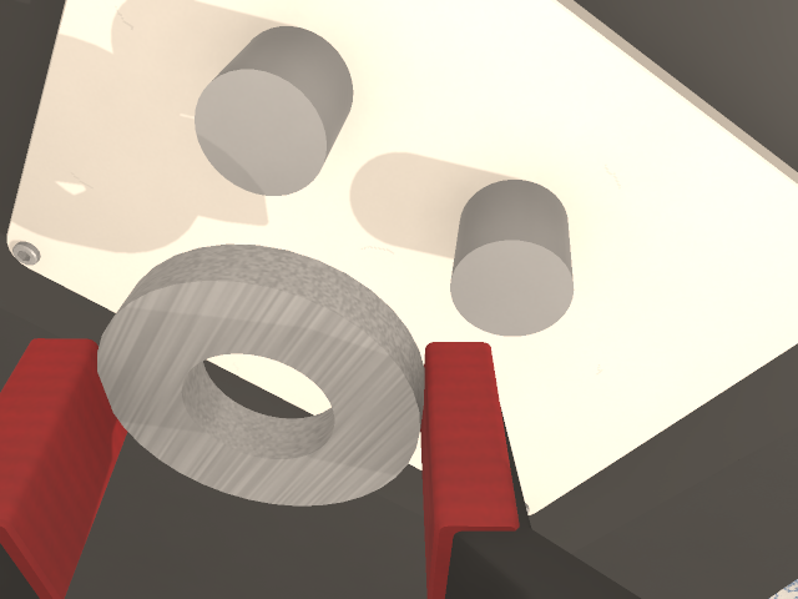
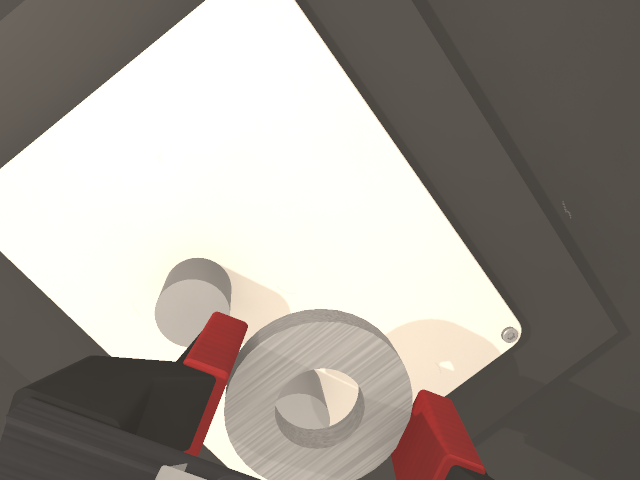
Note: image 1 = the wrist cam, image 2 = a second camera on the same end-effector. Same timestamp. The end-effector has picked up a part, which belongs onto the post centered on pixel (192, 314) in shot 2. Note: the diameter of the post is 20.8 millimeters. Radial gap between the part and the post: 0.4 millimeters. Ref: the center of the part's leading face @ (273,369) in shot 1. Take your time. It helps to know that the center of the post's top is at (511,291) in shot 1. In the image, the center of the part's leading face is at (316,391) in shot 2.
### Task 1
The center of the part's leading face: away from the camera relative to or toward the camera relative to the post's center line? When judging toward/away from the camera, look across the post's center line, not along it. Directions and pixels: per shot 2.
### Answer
away
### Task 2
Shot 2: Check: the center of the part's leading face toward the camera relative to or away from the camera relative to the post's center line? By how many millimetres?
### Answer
12.3 mm away
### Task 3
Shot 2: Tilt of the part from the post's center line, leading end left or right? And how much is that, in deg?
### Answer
1° right
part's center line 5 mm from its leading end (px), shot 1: (264,394)
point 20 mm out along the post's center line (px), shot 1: (508,374)
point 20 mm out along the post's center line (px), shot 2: (185,346)
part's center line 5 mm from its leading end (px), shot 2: (318,402)
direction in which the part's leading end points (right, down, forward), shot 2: [-0.12, -0.26, 0.96]
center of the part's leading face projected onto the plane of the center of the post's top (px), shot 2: (305,347)
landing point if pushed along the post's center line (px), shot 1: (314,271)
